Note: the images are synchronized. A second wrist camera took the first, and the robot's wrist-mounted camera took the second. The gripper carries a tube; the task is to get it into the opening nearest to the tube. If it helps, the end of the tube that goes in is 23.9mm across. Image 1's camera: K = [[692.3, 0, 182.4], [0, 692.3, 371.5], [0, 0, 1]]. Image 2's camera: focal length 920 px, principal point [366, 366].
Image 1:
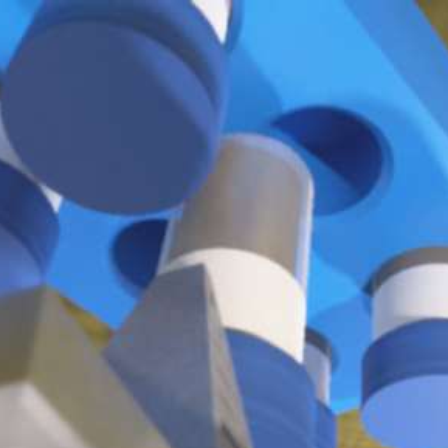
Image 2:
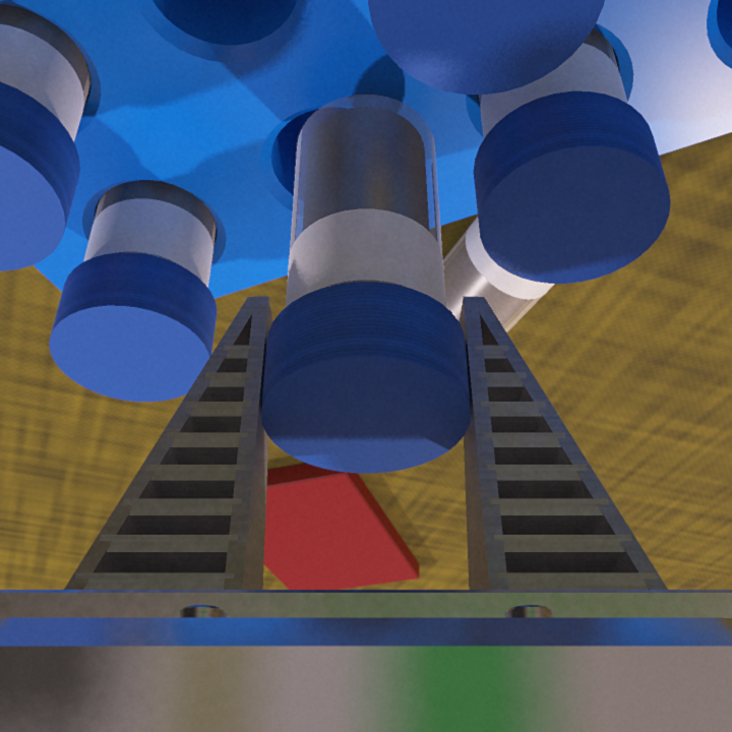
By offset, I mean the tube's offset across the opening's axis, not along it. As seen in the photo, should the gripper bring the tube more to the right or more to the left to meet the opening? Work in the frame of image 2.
It should bring it more to the left.
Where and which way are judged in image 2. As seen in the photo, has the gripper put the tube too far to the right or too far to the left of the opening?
It has put it too far to the right.
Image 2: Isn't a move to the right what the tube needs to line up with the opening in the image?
No
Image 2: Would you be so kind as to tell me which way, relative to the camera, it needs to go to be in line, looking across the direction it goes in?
Away from the camera
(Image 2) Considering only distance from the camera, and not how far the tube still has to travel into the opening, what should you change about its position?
Move it farther from the camera
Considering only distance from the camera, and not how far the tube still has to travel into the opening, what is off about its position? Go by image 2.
It is too close to the camera
